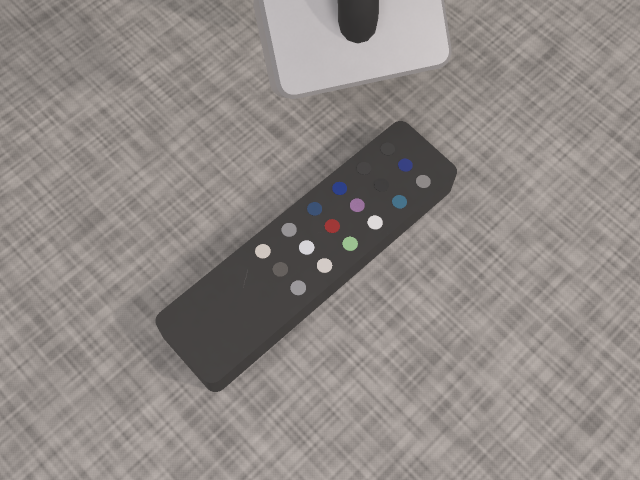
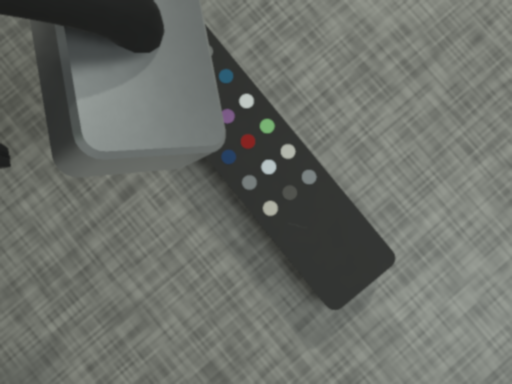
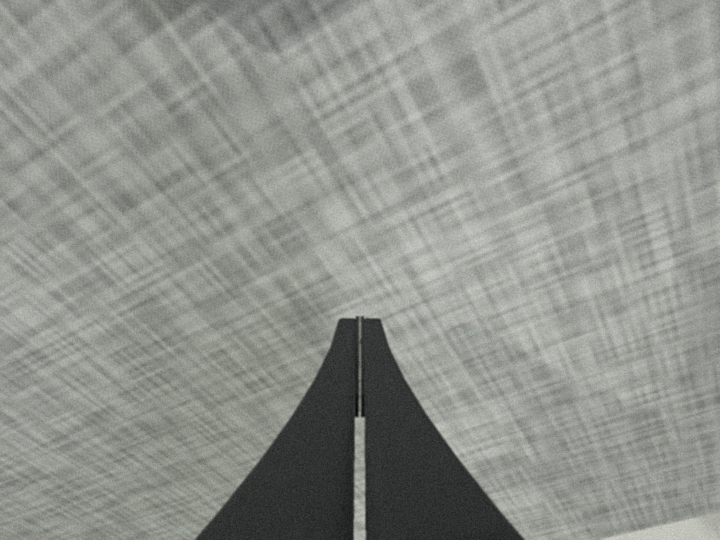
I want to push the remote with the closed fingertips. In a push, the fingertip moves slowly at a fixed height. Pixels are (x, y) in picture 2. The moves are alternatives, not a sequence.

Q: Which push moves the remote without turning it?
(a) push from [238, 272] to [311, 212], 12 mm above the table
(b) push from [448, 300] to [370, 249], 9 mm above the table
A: (b)

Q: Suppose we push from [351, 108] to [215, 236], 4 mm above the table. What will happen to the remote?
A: It slides, and turns clockwise by about 45° (seen from above).

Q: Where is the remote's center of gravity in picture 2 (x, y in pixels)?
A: [263, 163]

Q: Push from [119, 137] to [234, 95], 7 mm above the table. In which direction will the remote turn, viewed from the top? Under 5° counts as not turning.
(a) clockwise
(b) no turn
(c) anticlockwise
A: a

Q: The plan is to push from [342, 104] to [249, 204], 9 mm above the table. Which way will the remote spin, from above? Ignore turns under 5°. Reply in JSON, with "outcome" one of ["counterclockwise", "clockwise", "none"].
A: {"outcome": "clockwise"}

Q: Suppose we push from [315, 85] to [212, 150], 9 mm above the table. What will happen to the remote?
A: It slides, and turns counterclockwise by about 30° (seen from above).
